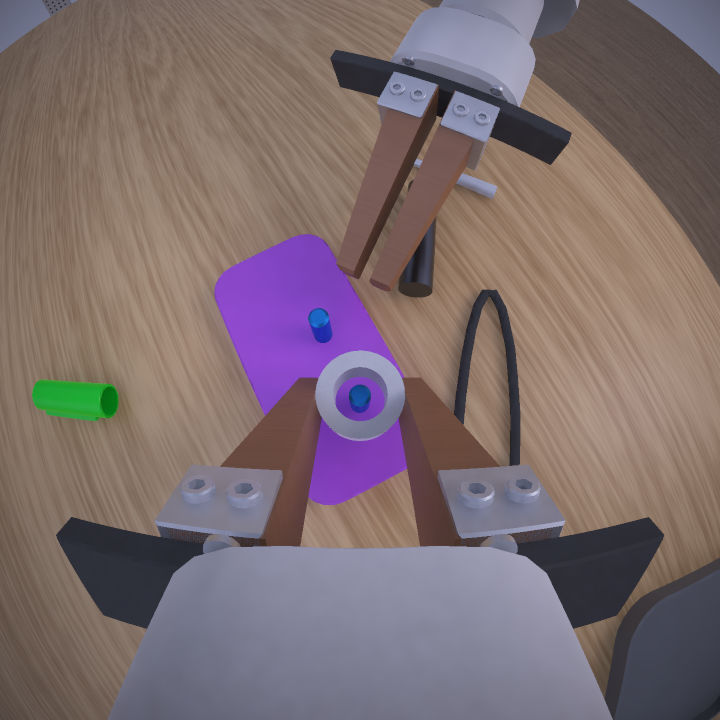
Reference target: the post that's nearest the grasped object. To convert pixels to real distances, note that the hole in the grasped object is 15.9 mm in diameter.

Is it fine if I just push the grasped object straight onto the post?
Yes. It's lined up and straight, so push it straight on.
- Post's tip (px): (359, 394)
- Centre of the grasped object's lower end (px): (359, 400)
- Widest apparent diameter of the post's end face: 17 px
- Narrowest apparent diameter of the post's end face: 16 px
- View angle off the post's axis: 10 degrees
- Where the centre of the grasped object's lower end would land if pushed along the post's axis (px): (359, 401)
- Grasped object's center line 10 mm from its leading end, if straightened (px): (360, 395)
